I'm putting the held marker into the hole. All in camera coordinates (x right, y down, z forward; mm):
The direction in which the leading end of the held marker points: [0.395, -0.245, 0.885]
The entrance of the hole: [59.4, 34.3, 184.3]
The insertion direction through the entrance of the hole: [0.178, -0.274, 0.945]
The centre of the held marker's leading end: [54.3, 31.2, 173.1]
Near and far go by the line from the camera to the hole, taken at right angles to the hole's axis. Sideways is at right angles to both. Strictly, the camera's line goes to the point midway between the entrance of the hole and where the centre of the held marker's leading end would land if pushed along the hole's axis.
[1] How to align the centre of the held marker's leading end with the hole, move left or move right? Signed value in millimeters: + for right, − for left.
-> 1
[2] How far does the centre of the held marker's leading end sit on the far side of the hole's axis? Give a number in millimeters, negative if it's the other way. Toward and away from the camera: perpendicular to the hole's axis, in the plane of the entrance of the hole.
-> -7
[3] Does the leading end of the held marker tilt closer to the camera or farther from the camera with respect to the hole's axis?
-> farther
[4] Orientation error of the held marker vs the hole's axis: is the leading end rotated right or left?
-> right
